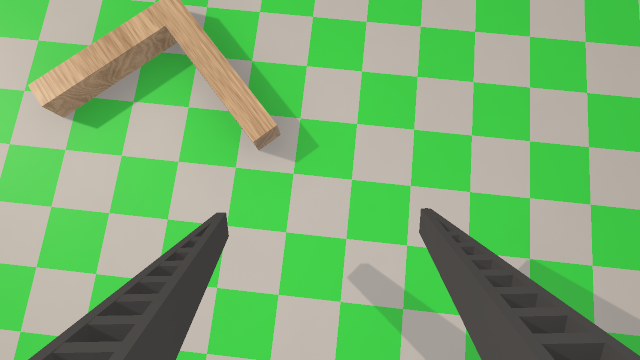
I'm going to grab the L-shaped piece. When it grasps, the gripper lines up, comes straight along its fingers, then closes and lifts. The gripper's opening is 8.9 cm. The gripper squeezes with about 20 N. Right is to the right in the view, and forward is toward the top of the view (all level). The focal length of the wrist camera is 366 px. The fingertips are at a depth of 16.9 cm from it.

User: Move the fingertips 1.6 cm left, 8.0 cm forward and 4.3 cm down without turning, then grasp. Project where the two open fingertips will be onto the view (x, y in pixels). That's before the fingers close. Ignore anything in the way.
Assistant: (226, 99) and (369, 96)

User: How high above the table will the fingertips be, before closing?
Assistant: 0.7 cm

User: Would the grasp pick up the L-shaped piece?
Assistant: No

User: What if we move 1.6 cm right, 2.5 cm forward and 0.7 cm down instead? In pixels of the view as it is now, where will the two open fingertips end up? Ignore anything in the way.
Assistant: (264, 174) and (445, 170)

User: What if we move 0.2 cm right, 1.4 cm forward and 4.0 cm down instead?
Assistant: (250, 204) and (404, 201)

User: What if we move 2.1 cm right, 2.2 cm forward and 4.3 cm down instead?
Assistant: (283, 192) and (434, 189)

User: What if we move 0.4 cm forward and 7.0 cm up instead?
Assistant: (162, 192) and (485, 185)

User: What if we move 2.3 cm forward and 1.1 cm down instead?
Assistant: (235, 179) and (411, 176)
